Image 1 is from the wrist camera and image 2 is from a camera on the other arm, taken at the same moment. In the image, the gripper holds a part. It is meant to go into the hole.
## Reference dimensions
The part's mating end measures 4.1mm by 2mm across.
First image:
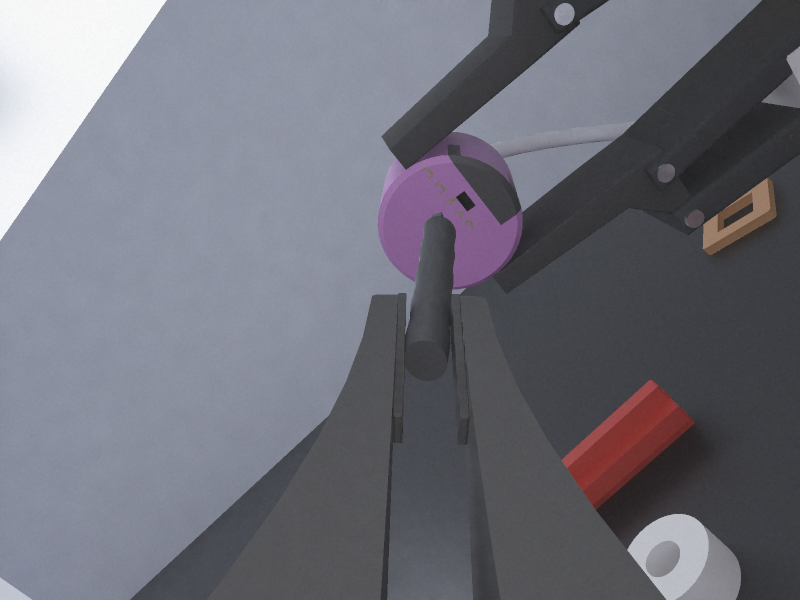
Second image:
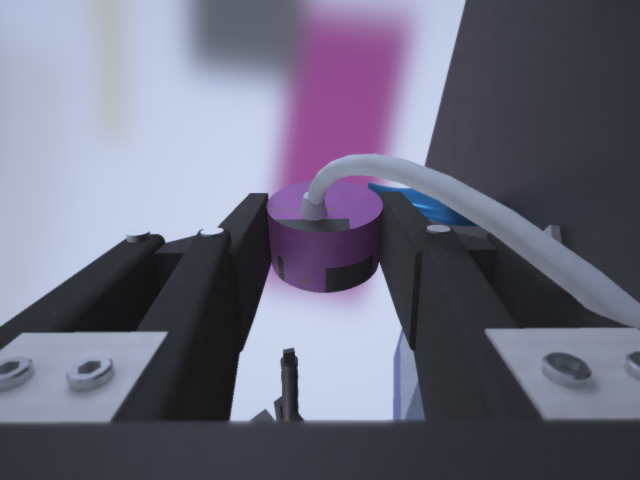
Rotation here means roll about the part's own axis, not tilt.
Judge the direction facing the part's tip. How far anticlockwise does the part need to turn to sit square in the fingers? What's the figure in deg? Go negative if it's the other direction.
+23
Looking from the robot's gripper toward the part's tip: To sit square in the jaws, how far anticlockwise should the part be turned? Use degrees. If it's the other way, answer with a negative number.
-23
